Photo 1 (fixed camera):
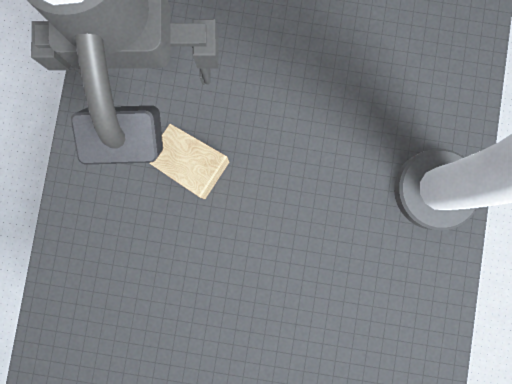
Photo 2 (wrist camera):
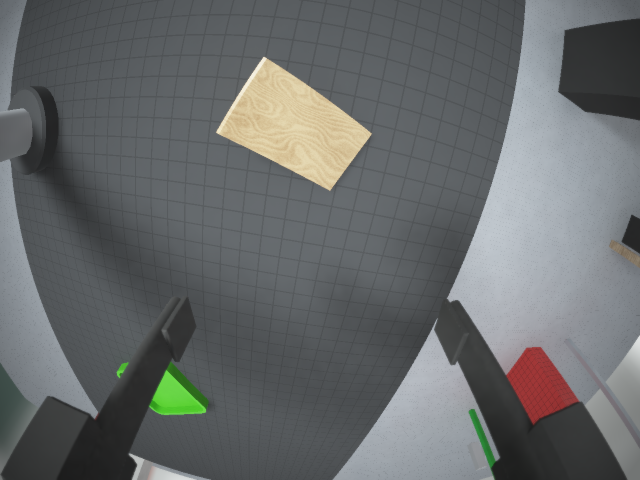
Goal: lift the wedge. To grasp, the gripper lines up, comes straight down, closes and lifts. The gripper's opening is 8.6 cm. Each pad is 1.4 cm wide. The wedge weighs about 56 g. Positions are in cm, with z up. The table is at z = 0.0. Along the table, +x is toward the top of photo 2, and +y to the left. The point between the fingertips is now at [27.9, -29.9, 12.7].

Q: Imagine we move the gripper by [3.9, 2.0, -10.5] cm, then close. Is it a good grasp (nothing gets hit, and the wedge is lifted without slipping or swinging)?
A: No.
